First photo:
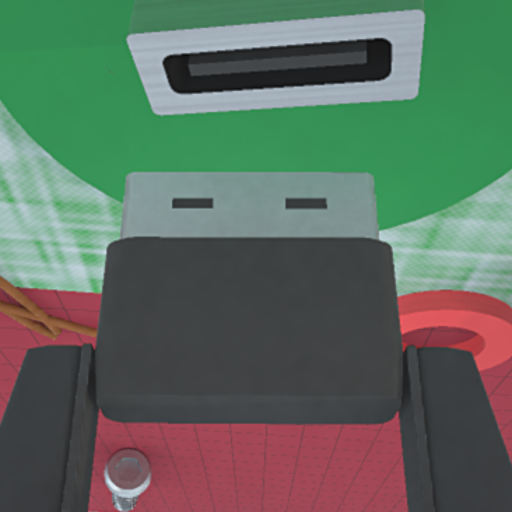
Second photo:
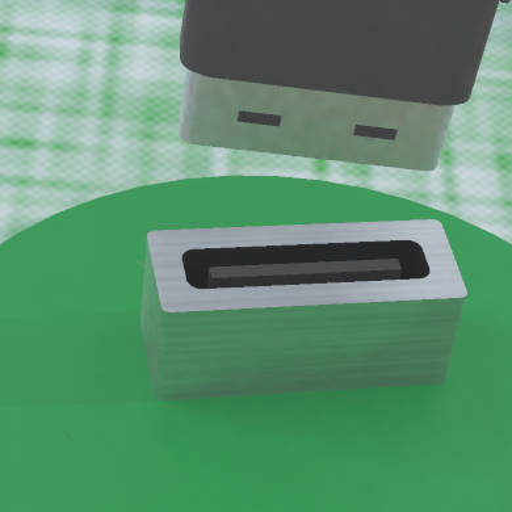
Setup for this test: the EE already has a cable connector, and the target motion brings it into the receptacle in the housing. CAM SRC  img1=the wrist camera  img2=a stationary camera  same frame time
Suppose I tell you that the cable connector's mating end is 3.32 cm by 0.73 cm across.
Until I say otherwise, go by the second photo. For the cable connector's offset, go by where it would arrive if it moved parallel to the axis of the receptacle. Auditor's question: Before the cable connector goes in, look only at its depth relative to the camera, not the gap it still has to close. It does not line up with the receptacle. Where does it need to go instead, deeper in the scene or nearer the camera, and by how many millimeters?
Deeper in the scene, 1.2 mm
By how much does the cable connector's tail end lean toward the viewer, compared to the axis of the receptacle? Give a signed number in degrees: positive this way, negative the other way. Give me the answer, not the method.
-1
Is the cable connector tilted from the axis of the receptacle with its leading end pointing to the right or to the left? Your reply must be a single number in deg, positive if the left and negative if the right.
3
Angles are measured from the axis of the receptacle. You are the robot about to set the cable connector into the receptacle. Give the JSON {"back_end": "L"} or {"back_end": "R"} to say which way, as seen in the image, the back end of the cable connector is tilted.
{"back_end": "R"}
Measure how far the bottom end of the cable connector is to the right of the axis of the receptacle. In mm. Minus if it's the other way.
-2.3
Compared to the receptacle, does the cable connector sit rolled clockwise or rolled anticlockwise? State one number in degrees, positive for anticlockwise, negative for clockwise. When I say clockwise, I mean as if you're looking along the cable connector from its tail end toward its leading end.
-9
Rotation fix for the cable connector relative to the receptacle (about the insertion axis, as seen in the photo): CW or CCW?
CCW
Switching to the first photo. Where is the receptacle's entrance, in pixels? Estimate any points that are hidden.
[275, 67]
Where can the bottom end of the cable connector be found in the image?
[249, 188]
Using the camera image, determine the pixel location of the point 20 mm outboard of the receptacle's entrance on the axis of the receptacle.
[268, 174]
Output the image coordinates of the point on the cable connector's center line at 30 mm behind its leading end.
[248, 392]
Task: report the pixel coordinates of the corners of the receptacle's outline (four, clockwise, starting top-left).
[159, 55], [393, 36], [391, 80], [172, 95]
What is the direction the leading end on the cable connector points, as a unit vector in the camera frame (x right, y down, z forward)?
[0.01, -0.90, 0.45]
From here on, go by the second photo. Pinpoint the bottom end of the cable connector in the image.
[308, 141]
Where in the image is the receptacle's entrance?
[307, 263]
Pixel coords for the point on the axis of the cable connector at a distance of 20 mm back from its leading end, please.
[338, 9]
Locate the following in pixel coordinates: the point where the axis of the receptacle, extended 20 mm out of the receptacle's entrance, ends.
[325, 148]
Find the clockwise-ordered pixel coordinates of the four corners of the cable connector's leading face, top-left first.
[178, 108], [432, 138], [437, 173], [178, 143]
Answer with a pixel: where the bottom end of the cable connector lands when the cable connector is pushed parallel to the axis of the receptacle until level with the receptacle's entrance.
[289, 267]
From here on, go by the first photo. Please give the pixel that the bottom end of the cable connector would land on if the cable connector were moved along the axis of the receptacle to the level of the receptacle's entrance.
[259, 71]
